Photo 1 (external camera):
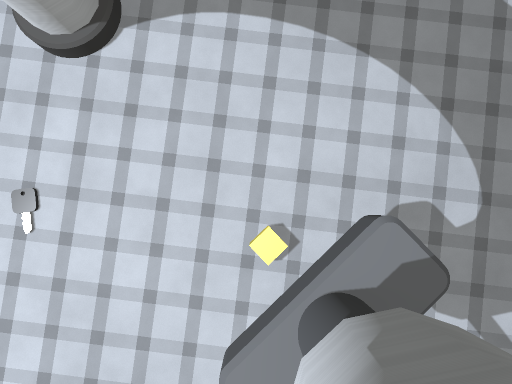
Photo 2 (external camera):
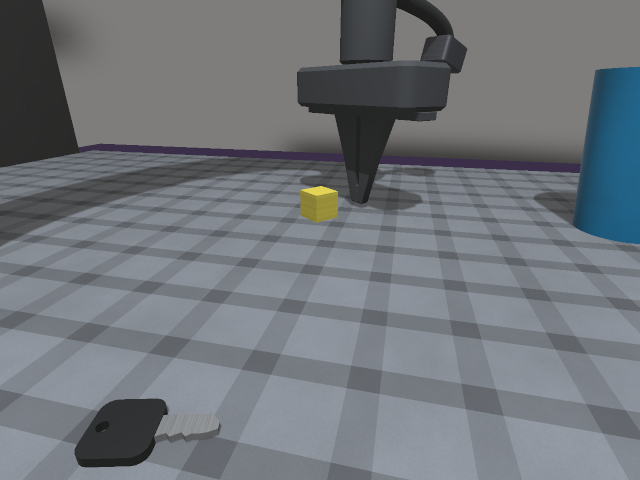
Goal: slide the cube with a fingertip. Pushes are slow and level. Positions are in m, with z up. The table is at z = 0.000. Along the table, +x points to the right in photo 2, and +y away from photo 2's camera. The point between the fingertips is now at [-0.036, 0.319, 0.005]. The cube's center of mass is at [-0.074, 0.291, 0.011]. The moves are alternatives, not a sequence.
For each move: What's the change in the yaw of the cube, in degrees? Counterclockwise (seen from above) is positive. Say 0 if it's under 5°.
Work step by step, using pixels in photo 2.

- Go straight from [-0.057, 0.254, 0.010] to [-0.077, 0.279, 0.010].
Center of mass: [319, 203]
Path: [340, 219] to [315, 209]
Looking along the push, its line passes 0.010 m left of the center of mass.
Pushing on the left turns it clockwise.
Answer: -32

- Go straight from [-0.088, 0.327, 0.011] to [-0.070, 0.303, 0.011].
Center of mass: [319, 203]
Path: [303, 192] to [323, 199]
Looking along the push, its line passes 0.010 m left of the center of mass.
Pushing on the left turns it clockwise.
Answer: -34
